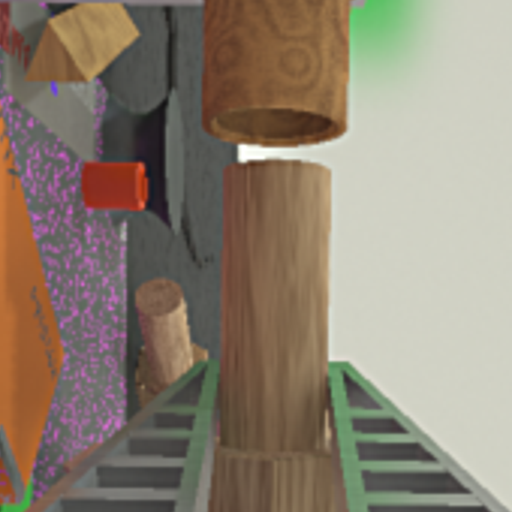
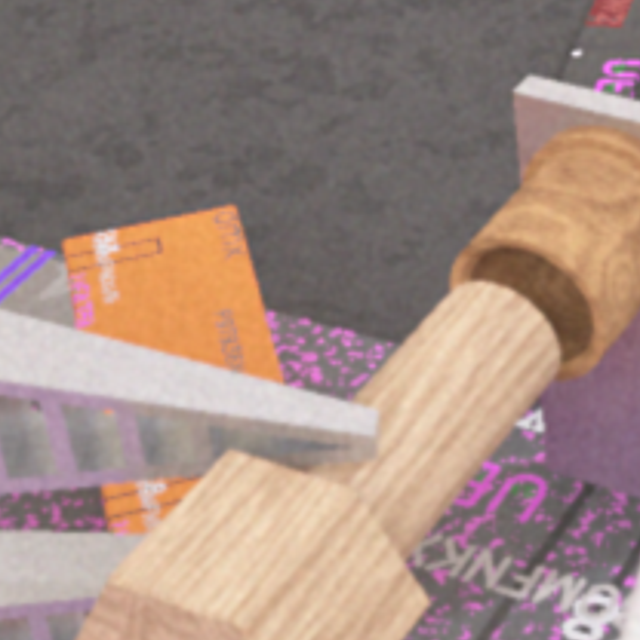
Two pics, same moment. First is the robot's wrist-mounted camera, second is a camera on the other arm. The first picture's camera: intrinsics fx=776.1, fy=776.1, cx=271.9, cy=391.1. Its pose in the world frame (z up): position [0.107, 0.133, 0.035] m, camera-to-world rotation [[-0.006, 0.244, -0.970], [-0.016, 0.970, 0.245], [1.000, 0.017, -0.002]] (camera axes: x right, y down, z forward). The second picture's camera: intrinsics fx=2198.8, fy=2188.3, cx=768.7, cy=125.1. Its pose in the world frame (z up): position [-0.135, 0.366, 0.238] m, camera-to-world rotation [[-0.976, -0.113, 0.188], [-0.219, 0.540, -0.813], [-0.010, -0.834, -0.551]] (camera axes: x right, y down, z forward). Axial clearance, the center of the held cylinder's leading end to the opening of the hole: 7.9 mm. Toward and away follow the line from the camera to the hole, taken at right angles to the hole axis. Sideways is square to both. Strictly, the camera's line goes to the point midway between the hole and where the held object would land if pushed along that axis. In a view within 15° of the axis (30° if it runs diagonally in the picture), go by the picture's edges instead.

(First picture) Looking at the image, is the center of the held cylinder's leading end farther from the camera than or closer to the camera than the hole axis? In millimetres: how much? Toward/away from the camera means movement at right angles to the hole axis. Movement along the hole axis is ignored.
0 mm

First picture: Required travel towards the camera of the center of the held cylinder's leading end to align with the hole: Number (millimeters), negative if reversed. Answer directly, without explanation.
0

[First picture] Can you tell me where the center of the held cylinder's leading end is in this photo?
(277, 172)

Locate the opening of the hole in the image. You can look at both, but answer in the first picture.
(274, 128)

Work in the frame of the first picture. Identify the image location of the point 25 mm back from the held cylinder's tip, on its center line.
(275, 310)

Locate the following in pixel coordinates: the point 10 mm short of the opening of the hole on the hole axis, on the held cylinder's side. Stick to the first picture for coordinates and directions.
(273, 184)

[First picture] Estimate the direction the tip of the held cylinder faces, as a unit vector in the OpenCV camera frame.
[0.02, -1.00, -0.05]

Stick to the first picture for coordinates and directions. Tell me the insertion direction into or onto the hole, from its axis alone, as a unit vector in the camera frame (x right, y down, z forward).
[0.02, -1.00, -0.05]

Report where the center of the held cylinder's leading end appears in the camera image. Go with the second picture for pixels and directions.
(500, 337)

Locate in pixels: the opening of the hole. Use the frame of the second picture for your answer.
(527, 310)

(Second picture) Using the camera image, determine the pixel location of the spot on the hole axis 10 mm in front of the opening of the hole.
(493, 349)

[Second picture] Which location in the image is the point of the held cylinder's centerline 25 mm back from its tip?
(410, 441)

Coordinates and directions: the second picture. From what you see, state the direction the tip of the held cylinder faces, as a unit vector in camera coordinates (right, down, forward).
[0.41, -0.51, 0.76]

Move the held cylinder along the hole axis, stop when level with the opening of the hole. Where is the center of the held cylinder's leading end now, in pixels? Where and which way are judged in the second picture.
(526, 306)

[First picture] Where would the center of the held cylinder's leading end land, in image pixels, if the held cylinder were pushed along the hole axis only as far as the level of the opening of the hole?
(278, 128)
